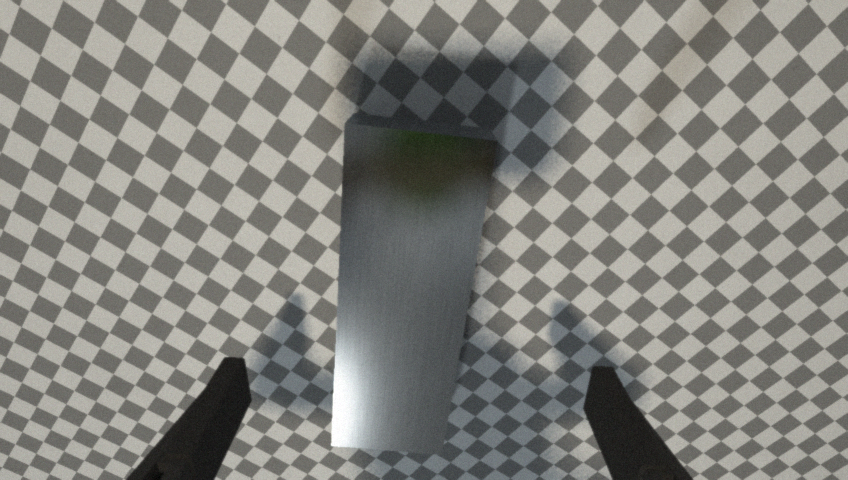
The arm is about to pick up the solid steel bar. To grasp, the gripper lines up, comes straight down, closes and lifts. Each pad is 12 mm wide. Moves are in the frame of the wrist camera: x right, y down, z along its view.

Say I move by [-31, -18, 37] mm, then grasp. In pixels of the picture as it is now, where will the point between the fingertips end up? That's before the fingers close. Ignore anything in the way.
[325, 295]

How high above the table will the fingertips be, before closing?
11 mm

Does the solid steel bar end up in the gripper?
No.
